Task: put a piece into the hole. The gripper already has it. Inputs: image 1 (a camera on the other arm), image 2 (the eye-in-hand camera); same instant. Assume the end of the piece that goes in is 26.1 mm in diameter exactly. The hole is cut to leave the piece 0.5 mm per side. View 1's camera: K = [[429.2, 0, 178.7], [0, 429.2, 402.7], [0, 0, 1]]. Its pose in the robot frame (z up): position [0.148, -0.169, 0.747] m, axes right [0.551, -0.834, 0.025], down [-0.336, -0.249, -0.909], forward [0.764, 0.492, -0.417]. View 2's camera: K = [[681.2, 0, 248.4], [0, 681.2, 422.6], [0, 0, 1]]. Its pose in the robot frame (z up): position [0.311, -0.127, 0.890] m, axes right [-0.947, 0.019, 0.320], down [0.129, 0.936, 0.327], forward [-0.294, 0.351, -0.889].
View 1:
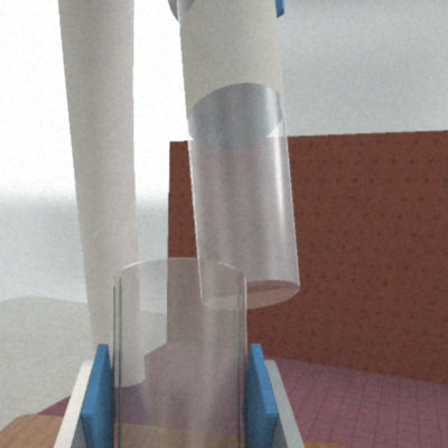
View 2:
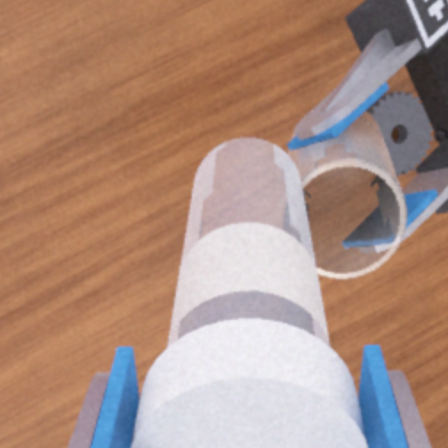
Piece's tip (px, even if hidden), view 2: [247, 192]
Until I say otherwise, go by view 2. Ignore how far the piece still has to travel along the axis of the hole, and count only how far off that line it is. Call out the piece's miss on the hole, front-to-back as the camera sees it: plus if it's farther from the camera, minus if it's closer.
-7.6 mm
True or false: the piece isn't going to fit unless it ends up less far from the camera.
False
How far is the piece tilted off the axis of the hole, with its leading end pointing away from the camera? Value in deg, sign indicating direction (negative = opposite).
-3
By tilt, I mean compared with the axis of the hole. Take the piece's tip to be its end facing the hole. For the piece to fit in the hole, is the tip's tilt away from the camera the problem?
No
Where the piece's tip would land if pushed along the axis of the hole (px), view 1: [249, 303]
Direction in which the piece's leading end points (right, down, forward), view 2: [0.00, -0.64, 0.77]
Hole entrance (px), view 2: [344, 222]
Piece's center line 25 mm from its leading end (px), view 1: [242, 207]
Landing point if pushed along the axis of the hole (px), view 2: [247, 190]
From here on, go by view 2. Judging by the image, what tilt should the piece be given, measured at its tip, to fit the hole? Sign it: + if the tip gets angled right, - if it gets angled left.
4°
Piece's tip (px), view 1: [249, 299]
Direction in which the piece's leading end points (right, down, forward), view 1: [0.08, 1.00, -0.02]
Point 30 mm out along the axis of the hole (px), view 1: [179, 156]
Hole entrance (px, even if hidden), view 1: [179, 282]
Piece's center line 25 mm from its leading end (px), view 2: [247, 235]
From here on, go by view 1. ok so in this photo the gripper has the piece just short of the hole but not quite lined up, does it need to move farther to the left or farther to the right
farther to the left
